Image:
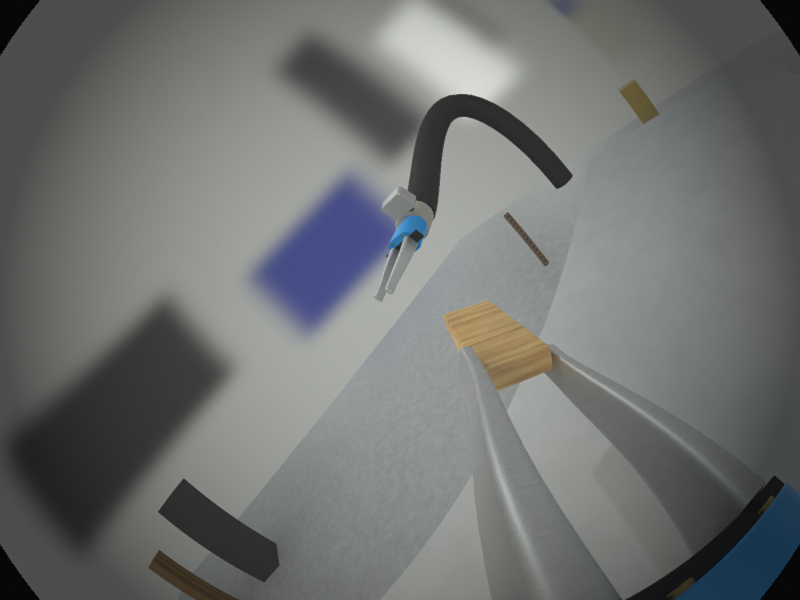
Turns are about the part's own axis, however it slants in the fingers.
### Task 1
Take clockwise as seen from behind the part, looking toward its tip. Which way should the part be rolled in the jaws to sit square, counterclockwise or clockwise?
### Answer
Clockwise
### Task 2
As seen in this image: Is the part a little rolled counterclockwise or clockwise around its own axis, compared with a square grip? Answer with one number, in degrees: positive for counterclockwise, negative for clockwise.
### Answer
19
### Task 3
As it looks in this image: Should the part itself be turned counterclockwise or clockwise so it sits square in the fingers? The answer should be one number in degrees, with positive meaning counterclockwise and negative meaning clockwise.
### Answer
-19
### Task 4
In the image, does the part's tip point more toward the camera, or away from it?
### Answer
Away
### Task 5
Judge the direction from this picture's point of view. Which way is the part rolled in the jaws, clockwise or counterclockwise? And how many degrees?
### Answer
19° counterclockwise
